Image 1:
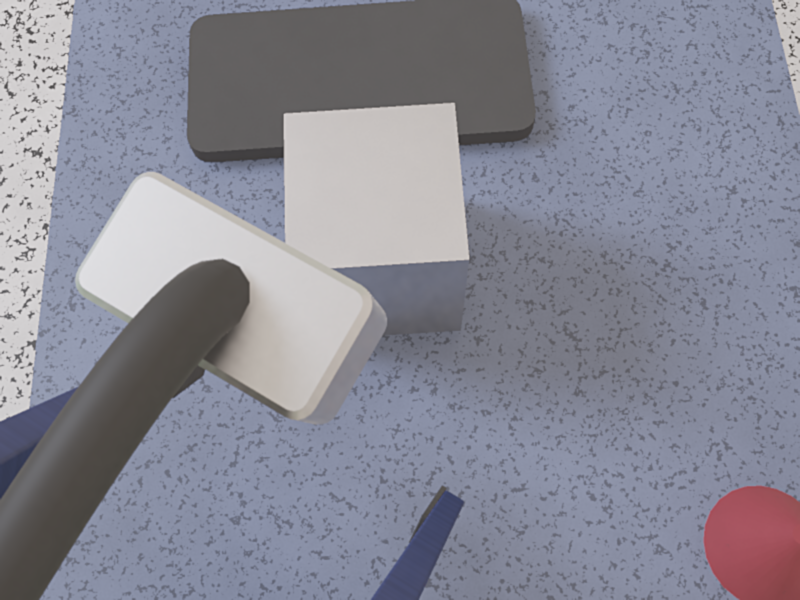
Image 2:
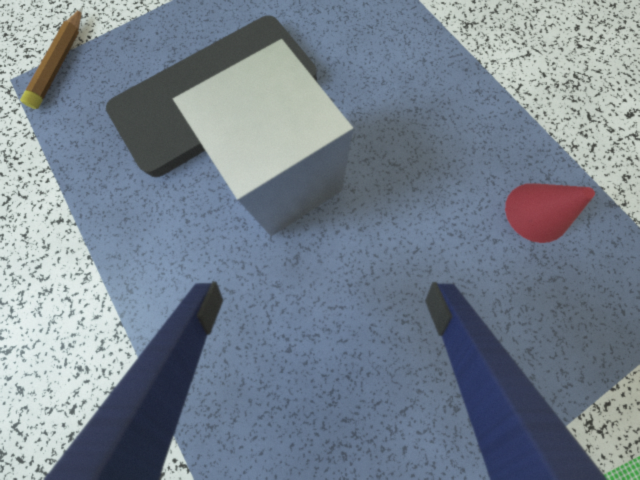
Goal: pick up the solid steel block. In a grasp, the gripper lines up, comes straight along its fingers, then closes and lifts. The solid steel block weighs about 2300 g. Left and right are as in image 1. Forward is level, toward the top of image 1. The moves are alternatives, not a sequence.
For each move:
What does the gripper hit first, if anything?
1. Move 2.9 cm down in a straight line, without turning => Nothing
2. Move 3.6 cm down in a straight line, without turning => Nothing
